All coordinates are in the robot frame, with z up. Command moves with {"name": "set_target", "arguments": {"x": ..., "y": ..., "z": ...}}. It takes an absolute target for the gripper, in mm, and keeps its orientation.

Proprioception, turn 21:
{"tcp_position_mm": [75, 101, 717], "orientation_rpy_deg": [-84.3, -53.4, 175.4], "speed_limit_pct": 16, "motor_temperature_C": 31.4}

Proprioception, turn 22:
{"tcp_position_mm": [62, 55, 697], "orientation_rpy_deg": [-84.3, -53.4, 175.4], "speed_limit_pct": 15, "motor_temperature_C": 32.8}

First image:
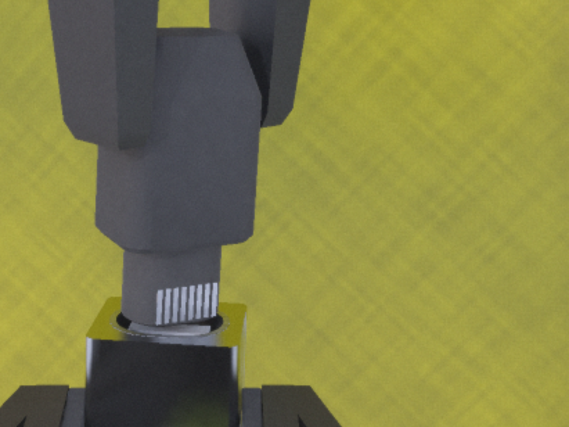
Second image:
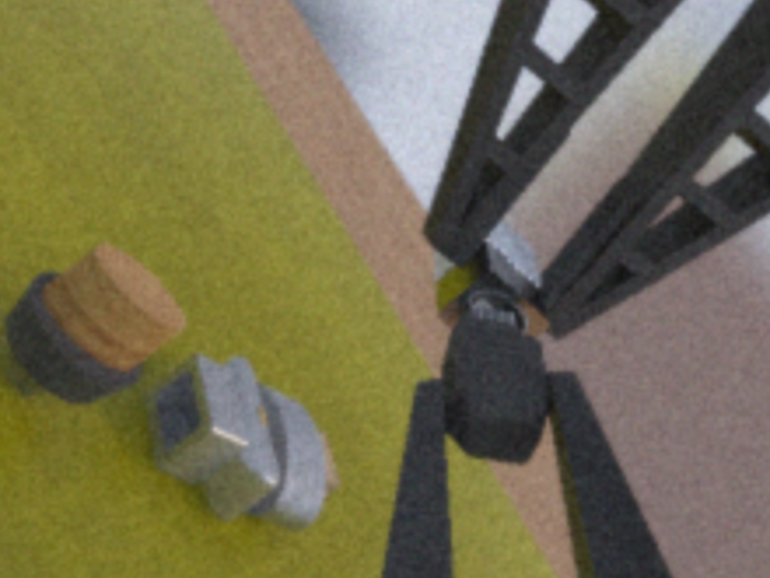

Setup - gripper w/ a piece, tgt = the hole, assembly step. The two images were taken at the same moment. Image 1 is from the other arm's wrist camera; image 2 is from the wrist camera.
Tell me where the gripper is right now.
[62, 55, 697]
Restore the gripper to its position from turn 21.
{"name": "set_target", "arguments": {"x": 75, "y": 101, "z": 717}}
